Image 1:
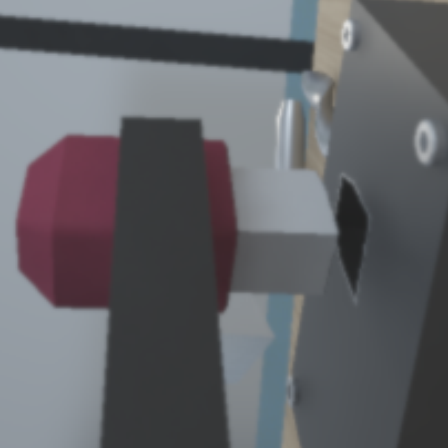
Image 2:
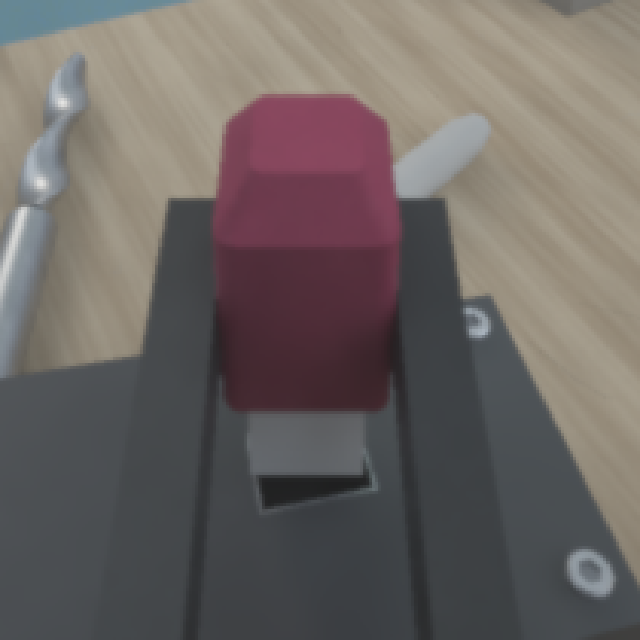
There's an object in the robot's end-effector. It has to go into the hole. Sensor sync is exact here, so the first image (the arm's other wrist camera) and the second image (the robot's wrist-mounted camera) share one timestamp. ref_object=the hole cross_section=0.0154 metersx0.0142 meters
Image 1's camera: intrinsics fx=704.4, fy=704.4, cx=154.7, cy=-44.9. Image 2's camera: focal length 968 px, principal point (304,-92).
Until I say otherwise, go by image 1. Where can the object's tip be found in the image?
(321,226)
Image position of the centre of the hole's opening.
(349,228)
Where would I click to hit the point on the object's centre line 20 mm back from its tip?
(197,222)
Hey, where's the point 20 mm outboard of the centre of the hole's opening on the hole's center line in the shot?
(225,218)
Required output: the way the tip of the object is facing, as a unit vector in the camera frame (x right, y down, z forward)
[1.00, 0.04, 0.02]
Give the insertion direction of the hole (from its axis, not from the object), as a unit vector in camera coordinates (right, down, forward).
[1.00, 0.08, 0.01]
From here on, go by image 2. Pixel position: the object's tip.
(306,419)
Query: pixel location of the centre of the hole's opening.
(304,442)
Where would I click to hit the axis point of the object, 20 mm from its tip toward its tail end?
(306,312)
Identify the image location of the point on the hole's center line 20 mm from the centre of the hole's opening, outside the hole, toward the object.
(310,334)
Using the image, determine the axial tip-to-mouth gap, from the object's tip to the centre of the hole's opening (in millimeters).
4.5 mm
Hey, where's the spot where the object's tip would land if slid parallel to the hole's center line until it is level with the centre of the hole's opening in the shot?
(305,442)
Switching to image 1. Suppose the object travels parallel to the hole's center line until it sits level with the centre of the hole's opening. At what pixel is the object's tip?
(349,228)
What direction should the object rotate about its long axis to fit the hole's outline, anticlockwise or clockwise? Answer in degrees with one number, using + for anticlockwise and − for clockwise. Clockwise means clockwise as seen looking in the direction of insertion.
13
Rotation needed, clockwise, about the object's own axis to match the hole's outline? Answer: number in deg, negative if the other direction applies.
-13
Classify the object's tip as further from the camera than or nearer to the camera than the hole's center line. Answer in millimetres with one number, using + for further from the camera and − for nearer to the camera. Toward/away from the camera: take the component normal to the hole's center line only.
-0.1
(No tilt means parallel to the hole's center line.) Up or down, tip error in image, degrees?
Up 3°
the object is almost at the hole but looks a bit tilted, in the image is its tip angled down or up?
its tip is angled up.
